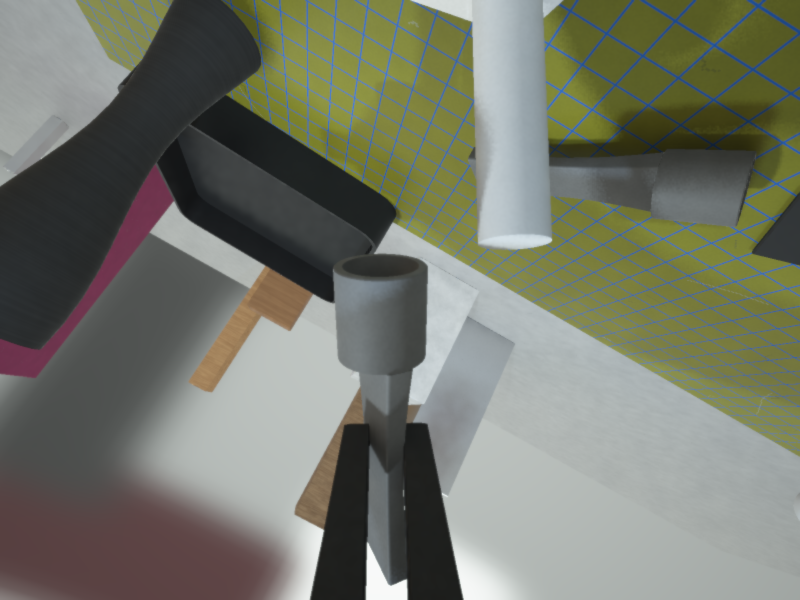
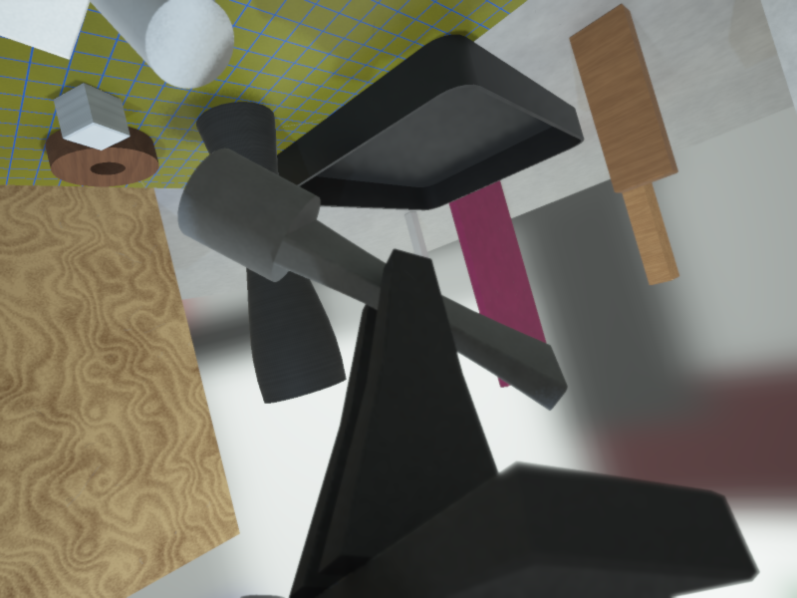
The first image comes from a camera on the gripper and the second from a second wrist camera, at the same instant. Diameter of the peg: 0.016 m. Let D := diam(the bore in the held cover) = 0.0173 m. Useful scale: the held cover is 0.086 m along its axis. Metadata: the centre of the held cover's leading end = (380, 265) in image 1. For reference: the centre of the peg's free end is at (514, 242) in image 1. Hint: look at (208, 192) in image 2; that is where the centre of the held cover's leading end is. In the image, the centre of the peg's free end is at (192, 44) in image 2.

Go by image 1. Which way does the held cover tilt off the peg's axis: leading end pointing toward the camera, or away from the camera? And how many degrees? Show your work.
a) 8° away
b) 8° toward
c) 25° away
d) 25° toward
If it were straight, the held cover would be seen about 81° from end-on
It's seen about 106° from end-on
Its rear end leans 106 - 81 = 25° away from the camera, so its leading end points toward the camera
So: d
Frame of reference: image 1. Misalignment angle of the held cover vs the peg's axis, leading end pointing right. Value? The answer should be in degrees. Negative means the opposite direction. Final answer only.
3
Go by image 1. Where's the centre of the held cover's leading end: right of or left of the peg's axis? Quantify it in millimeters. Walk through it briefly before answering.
Leading end at (380, 265), peg at (514, 242)
Gap along the axis ≈ 4.6 mm
Pushed straight on, it lands at (380, 245)
Its miss has a component of 133.7 px left
Scale that way ≈ 4.5 px/mm
Offset = 133.7 / 4.5 = 29.7 mm
So: 29.7 mm left
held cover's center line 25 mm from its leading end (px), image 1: (382, 364)
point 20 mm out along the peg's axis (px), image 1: (517, 333)
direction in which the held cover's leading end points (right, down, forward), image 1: [0.00, -0.94, -0.35]
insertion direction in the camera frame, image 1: [-0.01, -1.00, 0.09]
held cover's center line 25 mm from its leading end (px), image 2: (309, 246)
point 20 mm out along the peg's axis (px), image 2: (259, 111)
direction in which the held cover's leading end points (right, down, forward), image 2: [-0.88, -0.47, -0.03]
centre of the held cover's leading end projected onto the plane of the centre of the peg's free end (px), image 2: (197, 179)
